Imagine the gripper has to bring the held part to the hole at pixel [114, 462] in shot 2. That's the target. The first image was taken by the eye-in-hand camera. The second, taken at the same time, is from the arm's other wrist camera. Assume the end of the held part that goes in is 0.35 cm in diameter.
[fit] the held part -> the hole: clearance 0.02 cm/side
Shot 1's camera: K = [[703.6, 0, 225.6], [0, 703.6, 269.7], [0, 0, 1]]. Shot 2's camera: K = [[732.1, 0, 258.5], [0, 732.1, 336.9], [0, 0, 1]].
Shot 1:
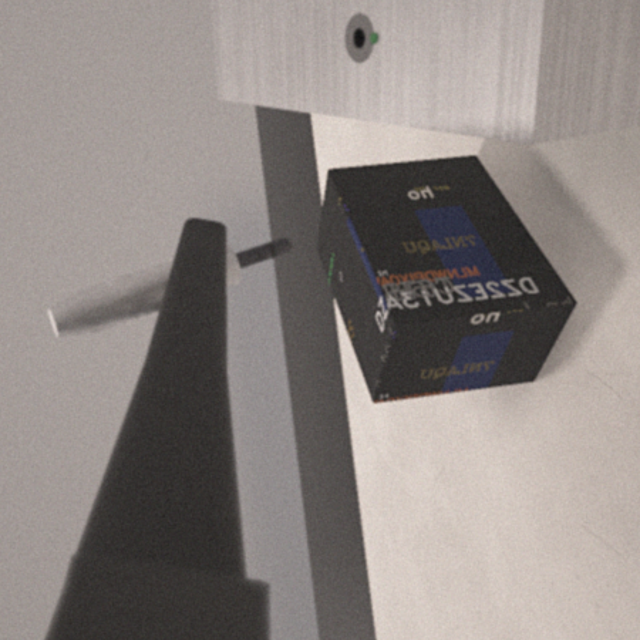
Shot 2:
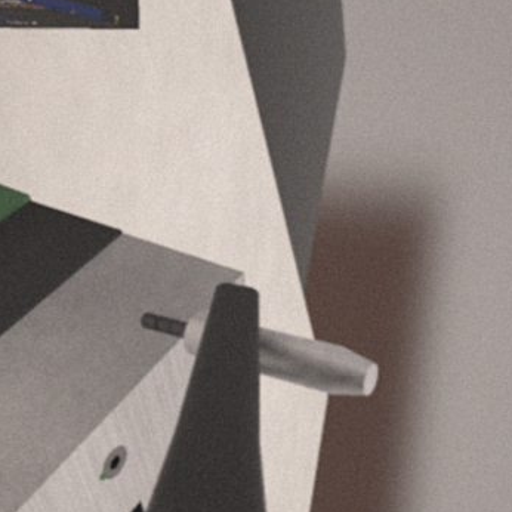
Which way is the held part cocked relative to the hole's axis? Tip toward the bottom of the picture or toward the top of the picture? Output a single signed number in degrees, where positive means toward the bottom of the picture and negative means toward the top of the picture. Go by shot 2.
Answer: 5
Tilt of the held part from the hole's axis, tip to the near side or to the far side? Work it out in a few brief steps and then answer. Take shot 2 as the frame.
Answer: If it were straight, the held part would be seen about 56° from end-on
It's seen about 52° from end-on
Its rear end leans 56 - 52 = 4° to the near side, so its tip points to the far side
Final answer: far side
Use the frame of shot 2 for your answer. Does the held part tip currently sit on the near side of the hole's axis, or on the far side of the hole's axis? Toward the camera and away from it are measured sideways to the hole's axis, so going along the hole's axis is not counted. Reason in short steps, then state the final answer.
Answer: Shot 2: tip at [144, 319], hole at [114, 462]
Shot 1: tip at [288, 244], hole at [359, 38]
Let g be the gap along the axis, d the offset away from shot 2's camera, and s the offset downward in shot 2
s ≈ -32.1 mm
In shot 2 it looks -8.8 mm out along the axis: 0.85 g + 0.52 d + 0.05 s = -8.8
In shot 1 it looks 41.1 mm across the axis (down is positive): -0.88 d - 0.48 s = 41.1
Solving: g = 9.4 mm, d = -29.2 mm
Final answer: near side
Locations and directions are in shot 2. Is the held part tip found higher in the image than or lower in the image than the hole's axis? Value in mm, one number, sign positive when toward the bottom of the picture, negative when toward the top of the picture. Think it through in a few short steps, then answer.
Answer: Tip at [144, 319], hole at [114, 462]
Gap along the axis ≈ 9.6 mm
Pushed straight in, it lands at [109, 306]
Its miss has a component of 139.8 px toward the top of the picture
Scale that way ≈ 4.36 px/mm
Offset = 139.8 / 4.36 = 32.1 mm
Final answer: -32.1
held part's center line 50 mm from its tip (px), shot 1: [64, 319]
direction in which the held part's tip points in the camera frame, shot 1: [0.89, -0.30, 0.35]
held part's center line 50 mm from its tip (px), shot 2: [359, 376]
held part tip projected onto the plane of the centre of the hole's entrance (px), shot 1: [325, 236]
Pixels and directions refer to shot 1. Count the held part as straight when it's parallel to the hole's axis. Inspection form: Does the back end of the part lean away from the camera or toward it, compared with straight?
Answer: The back end leans 3° away from the camera.
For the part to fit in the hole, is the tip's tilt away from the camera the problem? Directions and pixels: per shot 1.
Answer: No
